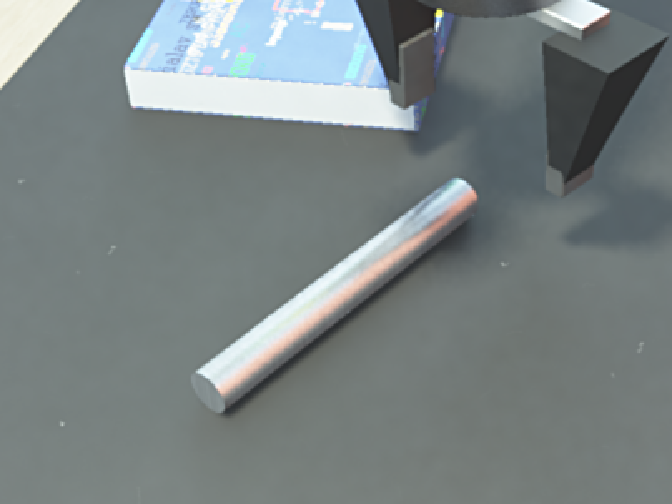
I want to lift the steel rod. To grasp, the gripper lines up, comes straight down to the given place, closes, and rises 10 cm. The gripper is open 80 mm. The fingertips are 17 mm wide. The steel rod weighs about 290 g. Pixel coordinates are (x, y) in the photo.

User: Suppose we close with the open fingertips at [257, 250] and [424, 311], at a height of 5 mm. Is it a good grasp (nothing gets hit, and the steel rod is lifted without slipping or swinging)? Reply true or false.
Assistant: true
